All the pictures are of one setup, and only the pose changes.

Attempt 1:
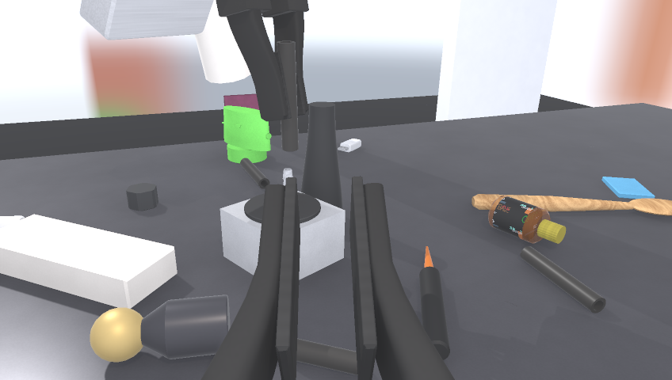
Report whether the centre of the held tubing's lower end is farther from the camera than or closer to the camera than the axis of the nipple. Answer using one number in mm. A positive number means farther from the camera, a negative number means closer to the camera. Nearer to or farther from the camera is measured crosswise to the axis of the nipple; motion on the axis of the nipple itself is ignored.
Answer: +2.3
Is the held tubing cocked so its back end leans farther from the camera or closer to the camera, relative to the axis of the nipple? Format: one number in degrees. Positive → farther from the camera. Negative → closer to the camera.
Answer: -2.4
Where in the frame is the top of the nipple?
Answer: (287, 169)
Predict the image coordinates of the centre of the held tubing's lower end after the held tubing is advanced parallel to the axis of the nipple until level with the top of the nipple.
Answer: (290, 167)
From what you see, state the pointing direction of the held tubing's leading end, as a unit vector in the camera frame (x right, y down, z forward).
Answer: [0.00, 0.91, 0.42]
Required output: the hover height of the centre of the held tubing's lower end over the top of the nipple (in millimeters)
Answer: 10.4 mm

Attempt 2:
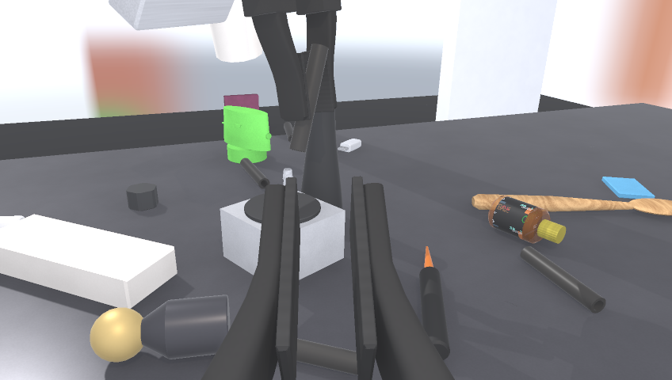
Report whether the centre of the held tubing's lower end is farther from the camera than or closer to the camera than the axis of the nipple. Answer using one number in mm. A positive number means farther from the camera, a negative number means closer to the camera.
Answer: -4.4
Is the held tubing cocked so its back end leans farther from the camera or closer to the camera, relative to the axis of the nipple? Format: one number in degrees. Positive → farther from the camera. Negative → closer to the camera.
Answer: +19.1
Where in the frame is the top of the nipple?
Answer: (287, 169)
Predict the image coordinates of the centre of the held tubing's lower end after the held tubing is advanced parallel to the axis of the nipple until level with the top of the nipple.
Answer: (297, 172)
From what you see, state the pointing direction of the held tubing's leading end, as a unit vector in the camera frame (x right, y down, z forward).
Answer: [-0.22, 0.98, 0.04]
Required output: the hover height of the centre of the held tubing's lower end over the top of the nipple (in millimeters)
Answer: 11.5 mm

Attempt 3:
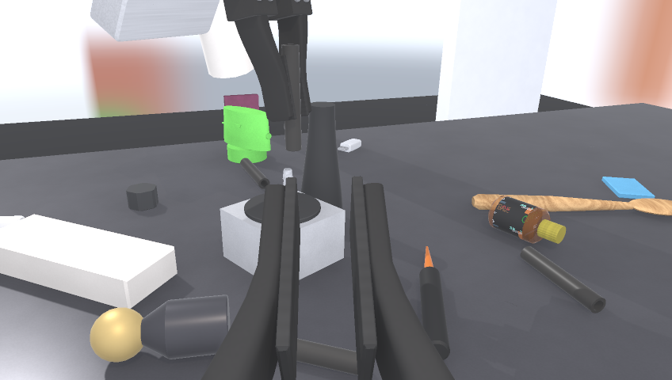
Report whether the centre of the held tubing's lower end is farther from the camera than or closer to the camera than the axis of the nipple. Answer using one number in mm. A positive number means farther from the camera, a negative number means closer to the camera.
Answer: +9.3
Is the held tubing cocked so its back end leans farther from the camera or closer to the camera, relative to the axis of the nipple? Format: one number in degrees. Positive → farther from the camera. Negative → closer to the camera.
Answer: -0.3
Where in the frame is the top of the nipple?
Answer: (287, 169)
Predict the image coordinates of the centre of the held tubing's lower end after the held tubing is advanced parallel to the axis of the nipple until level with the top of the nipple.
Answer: (293, 163)
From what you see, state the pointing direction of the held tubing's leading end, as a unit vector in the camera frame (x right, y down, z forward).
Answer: [0.00, 0.92, 0.39]
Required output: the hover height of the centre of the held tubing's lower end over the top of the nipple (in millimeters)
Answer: 8.1 mm

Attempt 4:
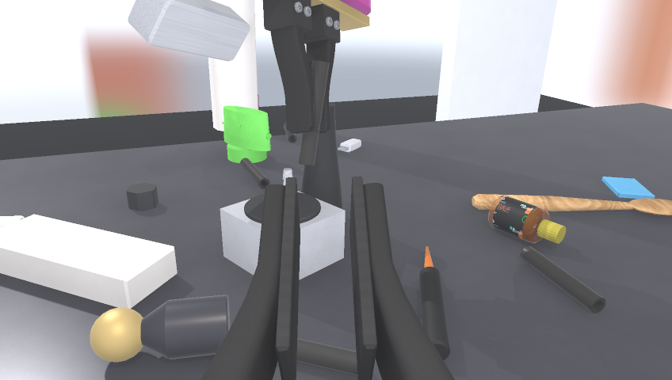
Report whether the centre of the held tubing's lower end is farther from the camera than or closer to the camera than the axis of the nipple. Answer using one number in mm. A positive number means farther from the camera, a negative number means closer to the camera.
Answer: +4.7
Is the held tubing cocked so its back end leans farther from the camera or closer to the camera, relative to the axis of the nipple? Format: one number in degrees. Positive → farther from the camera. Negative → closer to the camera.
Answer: +12.1
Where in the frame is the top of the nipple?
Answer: (287, 169)
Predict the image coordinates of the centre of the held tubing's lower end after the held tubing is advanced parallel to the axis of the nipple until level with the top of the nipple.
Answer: (306, 166)
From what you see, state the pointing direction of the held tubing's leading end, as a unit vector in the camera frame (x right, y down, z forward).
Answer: [-0.15, 0.97, 0.16]
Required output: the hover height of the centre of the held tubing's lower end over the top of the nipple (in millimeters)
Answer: 1.2 mm

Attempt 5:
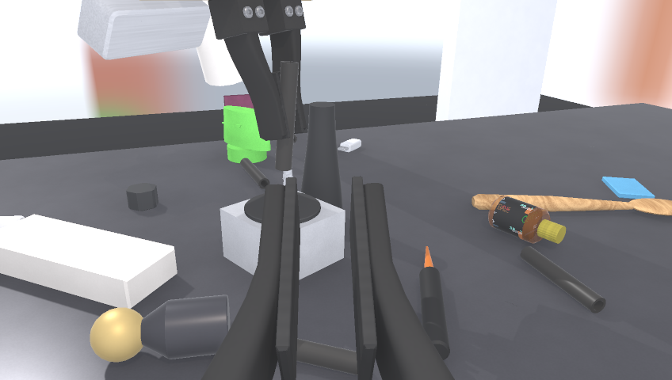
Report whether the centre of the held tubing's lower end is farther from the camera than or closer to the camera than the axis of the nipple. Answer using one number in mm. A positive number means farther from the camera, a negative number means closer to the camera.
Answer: -2.9
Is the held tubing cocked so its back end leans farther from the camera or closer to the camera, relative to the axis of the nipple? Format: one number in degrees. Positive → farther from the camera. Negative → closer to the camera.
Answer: +1.4
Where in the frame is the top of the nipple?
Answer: (287, 169)
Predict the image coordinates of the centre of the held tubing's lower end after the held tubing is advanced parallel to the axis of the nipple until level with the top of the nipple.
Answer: (283, 171)
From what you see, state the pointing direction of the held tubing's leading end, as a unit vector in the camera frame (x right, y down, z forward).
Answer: [-0.10, 0.93, 0.35]
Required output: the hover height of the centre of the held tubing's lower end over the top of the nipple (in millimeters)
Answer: 1.5 mm

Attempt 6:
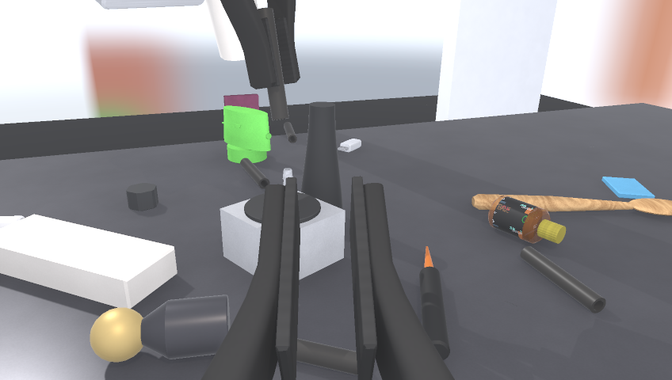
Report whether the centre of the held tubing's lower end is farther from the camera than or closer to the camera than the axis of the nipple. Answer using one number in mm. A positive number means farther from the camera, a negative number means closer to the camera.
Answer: +1.9
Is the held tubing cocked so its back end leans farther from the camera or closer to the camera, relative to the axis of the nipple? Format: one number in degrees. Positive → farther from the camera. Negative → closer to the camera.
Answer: +15.5
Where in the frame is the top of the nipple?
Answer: (287, 169)
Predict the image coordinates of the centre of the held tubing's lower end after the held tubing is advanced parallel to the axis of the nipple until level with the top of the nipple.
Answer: (281, 168)
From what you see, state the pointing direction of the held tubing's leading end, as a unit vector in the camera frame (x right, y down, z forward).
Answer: [0.13, 0.98, 0.13]
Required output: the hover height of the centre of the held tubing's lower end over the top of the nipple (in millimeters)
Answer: 26.2 mm

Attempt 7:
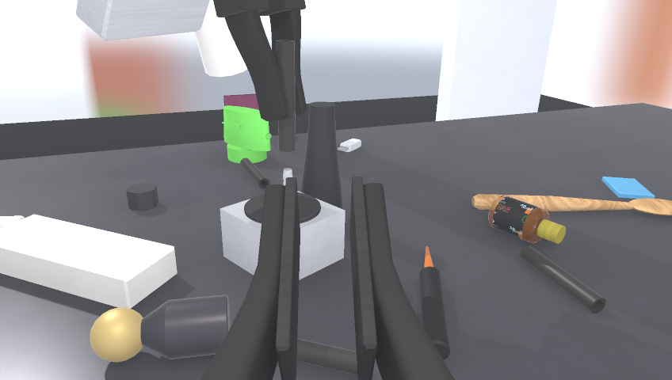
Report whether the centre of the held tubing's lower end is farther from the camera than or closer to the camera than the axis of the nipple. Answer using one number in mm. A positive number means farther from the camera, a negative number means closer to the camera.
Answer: 0.0
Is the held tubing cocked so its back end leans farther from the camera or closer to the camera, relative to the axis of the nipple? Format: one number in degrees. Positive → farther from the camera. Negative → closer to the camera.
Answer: 0.0
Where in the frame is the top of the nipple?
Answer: (287, 169)
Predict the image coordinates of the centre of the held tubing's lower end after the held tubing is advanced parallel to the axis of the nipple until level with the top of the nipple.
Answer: (287, 169)
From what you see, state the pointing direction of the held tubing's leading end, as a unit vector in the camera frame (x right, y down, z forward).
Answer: [-0.02, 0.92, 0.38]
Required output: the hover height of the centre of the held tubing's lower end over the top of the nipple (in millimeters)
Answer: 10.8 mm

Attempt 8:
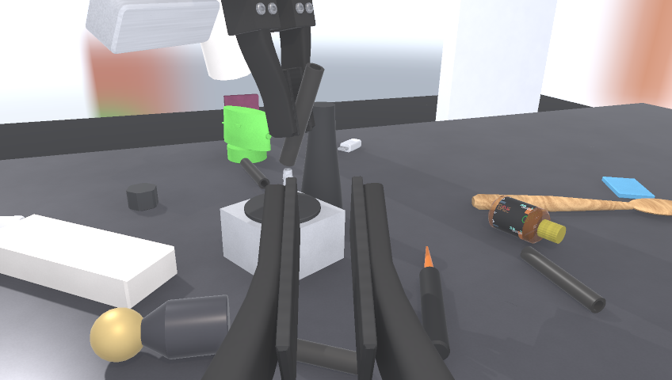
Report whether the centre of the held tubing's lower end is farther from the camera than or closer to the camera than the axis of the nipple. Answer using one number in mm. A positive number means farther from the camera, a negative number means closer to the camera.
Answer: +1.4
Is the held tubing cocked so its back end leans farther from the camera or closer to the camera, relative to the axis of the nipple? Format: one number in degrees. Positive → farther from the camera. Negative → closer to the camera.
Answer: -13.5
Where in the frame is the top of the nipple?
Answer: (287, 169)
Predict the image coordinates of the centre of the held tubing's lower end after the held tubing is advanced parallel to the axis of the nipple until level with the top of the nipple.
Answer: (287, 168)
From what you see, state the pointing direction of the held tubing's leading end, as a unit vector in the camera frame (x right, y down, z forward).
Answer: [-0.30, 0.79, 0.54]
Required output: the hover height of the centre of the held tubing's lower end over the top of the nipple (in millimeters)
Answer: 3.6 mm
